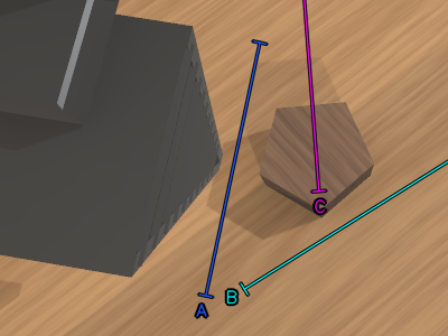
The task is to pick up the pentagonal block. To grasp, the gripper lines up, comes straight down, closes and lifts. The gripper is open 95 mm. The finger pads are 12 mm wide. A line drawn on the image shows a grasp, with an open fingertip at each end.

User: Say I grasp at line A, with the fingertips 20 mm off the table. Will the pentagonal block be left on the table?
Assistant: Yes.
